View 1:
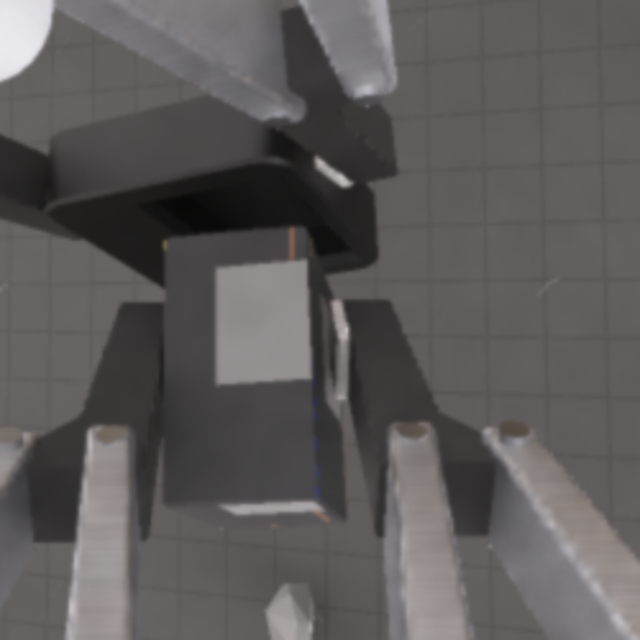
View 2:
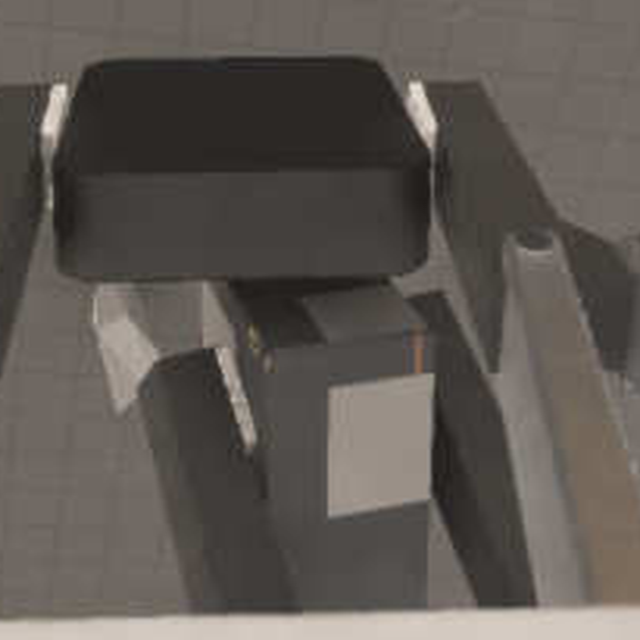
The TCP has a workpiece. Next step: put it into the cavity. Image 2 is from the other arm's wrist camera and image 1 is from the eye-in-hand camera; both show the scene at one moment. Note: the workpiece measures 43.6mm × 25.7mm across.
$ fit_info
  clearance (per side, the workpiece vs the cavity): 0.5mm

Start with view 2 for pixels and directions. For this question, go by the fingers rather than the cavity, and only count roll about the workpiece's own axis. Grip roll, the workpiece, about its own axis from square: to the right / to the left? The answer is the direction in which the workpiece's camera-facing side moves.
Left
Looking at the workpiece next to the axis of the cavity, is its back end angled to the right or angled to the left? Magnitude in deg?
0°
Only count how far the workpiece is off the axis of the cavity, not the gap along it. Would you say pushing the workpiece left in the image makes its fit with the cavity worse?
No
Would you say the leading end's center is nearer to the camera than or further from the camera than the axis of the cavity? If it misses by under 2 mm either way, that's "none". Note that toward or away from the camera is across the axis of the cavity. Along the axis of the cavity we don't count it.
Nearer
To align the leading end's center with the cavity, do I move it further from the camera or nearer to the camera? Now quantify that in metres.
Further, 0.0064 m
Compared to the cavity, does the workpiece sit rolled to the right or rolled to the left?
Right
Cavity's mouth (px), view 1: [257, 234]
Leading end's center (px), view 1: [257, 269]
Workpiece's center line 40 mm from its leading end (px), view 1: [262, 473]
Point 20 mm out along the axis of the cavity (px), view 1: [259, 325]
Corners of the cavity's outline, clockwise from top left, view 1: [149, 206], [274, 180], [352, 259], [244, 277]
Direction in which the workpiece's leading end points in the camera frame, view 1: [-0.03, -0.93, 0.37]
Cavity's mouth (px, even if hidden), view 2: [286, 197]
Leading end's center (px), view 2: [306, 275]
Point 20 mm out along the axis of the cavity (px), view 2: [286, 311]
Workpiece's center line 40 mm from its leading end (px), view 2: [304, 496]
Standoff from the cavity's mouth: 0.0106 m
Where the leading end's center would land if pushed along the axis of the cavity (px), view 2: [307, 212]
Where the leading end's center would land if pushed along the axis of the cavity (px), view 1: [257, 221]
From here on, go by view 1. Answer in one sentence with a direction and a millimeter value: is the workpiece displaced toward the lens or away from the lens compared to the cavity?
It is displaced 7.2 mm toward the lens.
